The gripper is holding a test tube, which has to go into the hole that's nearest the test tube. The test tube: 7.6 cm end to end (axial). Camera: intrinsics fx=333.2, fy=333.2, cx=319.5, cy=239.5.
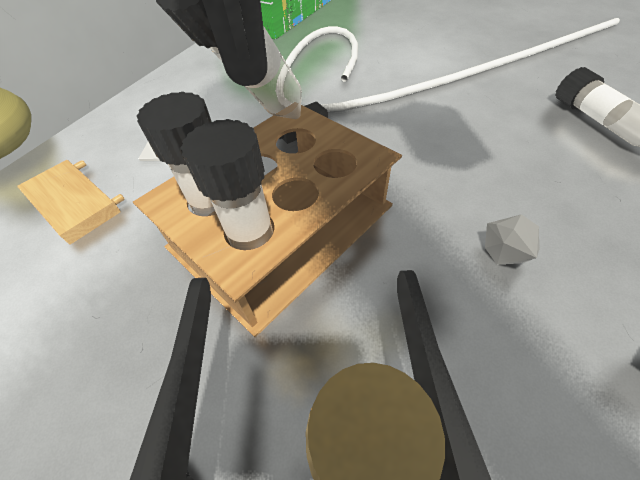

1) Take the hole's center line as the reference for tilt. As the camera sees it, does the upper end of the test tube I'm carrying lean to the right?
No

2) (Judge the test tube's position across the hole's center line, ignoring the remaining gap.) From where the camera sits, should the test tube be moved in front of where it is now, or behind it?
in front

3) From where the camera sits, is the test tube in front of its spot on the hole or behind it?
behind

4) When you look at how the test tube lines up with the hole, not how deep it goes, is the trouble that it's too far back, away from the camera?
Yes

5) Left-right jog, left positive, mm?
1.7 mm

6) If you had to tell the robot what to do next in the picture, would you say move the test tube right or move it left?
I'd say move it left.

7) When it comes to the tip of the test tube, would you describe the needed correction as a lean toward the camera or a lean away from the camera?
Toward
